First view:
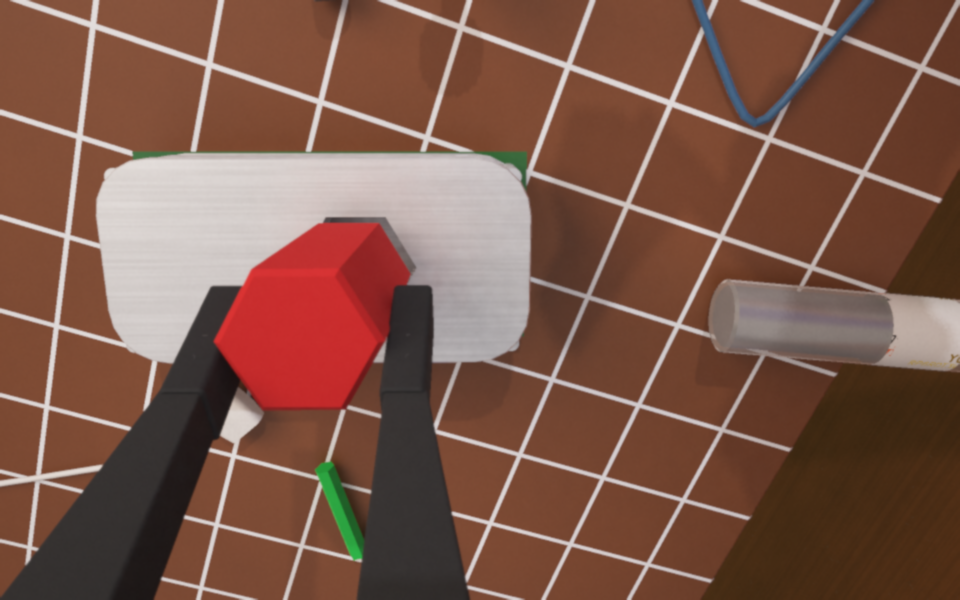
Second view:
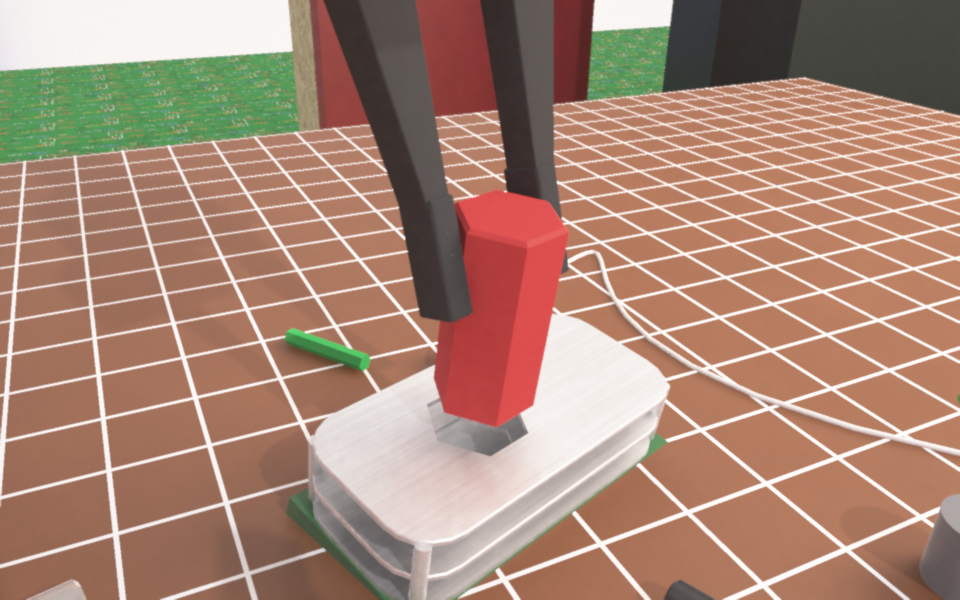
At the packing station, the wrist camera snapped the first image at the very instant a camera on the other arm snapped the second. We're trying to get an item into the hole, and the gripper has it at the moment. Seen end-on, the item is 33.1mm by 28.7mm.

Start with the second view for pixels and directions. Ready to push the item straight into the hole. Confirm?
Yes. It's lined up and straight, so slide it straight in.
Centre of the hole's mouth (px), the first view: (357, 267)
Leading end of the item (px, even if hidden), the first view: (351, 273)
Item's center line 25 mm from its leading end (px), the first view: (335, 294)
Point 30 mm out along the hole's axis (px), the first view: (339, 291)
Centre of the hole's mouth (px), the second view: (477, 418)
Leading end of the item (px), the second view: (482, 394)
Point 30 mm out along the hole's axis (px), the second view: (488, 344)
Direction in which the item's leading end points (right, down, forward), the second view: [-0.11, 0.83, 0.54]
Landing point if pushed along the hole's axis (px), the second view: (478, 419)
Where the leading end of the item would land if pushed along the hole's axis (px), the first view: (357, 265)
